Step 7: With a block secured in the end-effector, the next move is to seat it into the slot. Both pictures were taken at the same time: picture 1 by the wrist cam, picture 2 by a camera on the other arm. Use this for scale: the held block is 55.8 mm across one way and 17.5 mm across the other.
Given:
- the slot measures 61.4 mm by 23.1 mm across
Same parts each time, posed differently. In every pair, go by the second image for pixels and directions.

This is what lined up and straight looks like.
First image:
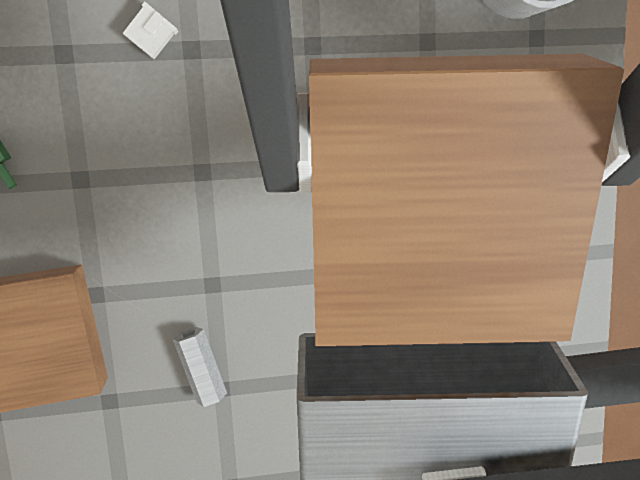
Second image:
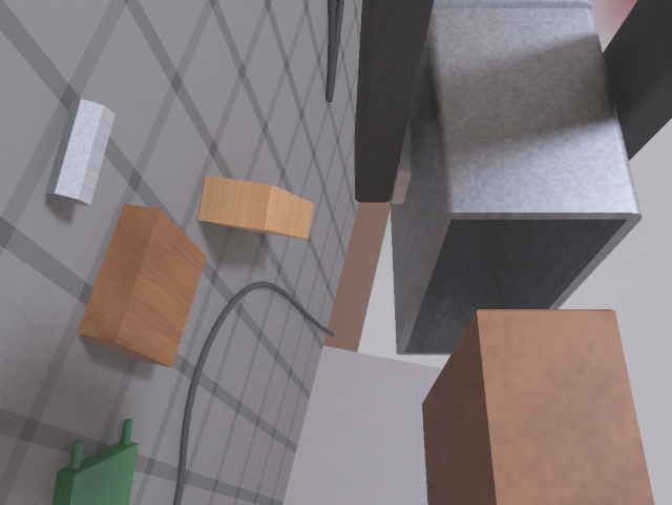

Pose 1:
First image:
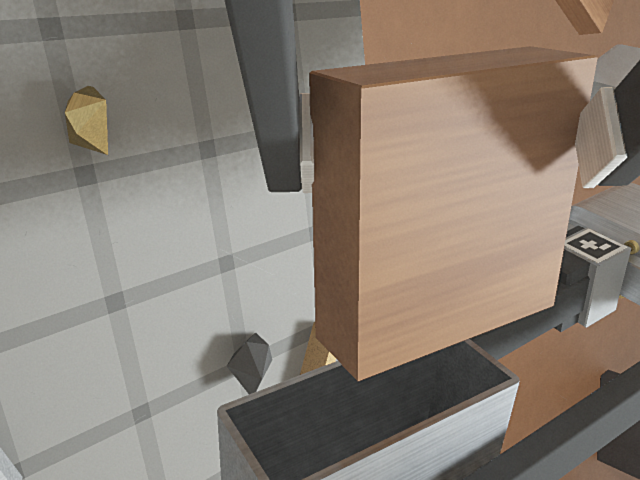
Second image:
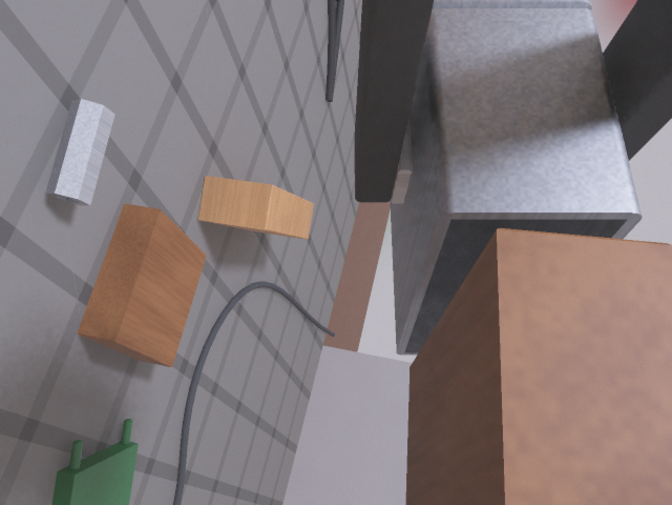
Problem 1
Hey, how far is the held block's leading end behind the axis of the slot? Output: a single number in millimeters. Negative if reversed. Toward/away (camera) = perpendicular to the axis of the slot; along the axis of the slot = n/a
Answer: -20

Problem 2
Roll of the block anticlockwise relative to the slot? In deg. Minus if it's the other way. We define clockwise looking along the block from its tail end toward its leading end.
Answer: -3

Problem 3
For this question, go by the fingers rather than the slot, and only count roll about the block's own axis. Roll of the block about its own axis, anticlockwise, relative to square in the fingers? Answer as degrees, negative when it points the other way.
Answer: 29

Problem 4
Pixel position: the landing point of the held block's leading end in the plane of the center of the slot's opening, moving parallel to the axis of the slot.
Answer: [494, 255]

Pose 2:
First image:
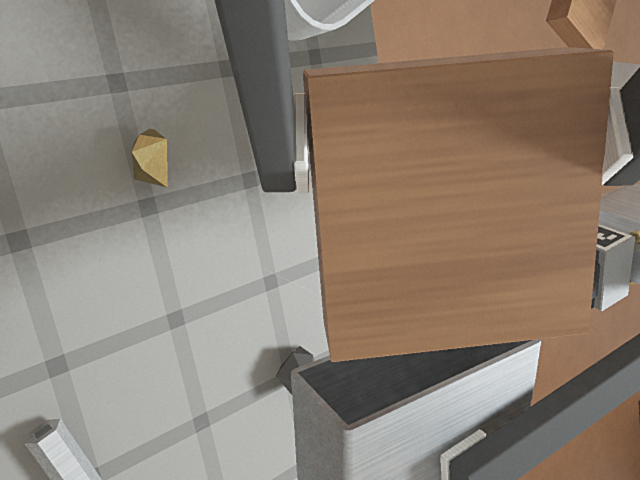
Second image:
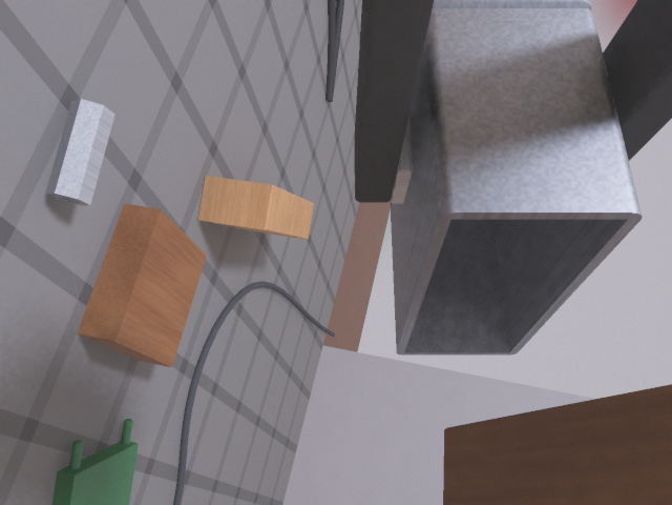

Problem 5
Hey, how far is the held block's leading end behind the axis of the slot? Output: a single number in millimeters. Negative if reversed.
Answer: 10

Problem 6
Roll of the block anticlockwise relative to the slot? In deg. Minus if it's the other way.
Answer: -27

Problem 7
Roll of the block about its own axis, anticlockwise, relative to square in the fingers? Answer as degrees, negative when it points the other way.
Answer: 4

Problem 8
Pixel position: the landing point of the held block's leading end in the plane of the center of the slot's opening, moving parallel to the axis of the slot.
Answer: [565, 313]

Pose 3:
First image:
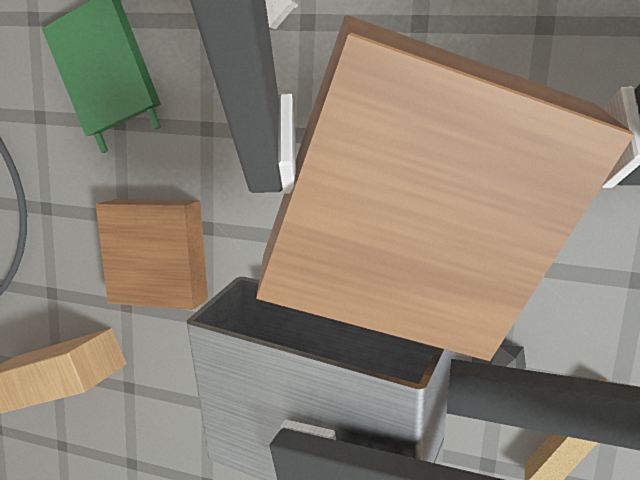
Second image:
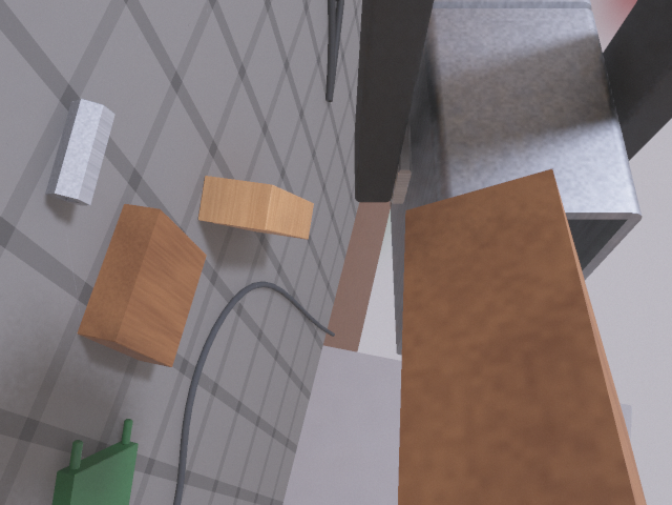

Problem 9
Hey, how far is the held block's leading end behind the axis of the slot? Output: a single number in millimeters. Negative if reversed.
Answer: -15

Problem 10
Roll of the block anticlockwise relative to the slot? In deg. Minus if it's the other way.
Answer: 26

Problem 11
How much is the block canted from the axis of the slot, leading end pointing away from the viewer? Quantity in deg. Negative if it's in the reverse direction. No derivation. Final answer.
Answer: 21

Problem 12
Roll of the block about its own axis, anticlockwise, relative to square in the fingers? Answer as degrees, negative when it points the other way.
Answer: -1

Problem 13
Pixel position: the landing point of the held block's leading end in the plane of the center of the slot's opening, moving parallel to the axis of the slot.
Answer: [522, 265]

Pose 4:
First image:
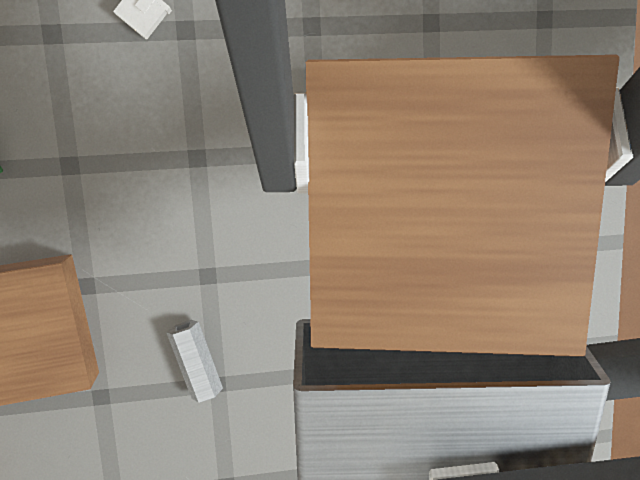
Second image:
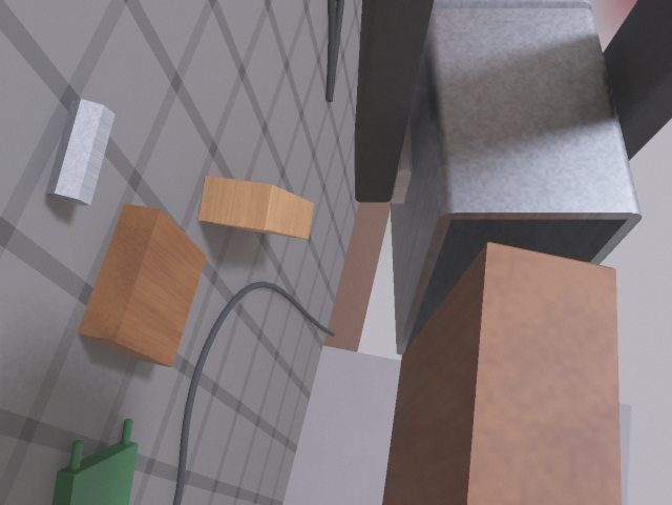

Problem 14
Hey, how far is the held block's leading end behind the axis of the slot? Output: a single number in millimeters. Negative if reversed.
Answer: 0

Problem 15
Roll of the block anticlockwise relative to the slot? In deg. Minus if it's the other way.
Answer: -6

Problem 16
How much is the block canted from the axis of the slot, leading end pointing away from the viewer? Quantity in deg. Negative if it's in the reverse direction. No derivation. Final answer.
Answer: 3

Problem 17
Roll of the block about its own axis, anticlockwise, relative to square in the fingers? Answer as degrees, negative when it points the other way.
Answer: -6

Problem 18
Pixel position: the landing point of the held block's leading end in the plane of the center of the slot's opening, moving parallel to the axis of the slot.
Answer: [482, 303]
